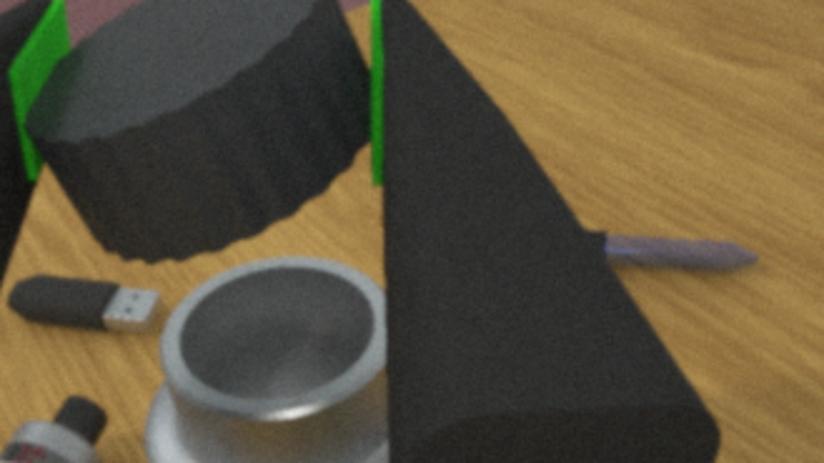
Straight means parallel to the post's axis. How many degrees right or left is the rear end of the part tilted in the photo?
16° left.

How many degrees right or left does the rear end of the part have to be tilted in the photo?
16° right.

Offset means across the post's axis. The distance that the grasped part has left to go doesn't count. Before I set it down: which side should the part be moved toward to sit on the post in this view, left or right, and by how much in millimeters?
Right, 1.1 millimeters

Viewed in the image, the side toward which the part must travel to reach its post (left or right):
Right

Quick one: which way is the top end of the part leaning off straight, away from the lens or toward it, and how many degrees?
Away from the lens, 4°

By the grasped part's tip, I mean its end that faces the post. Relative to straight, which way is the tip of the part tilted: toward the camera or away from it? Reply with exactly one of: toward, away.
toward

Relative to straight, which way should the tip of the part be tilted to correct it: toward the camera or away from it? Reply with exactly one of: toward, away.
away
